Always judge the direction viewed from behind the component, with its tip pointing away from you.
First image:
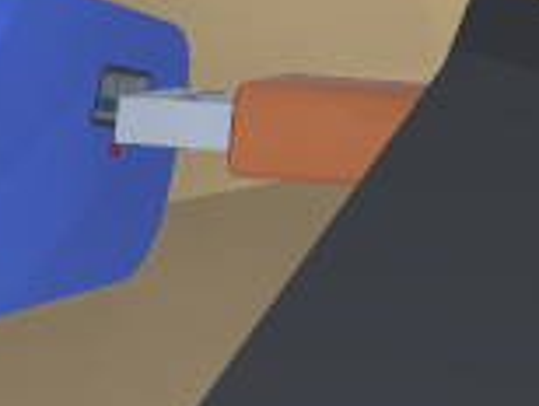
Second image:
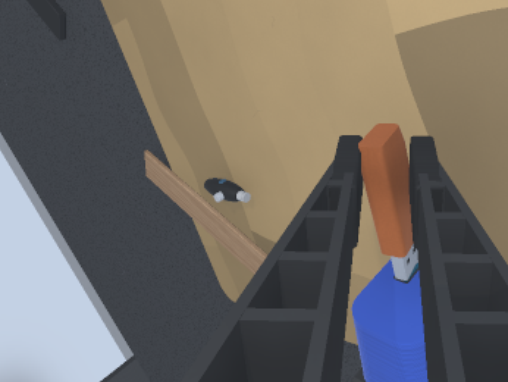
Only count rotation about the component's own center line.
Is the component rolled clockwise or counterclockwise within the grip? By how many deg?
clockwise, 25 degrees
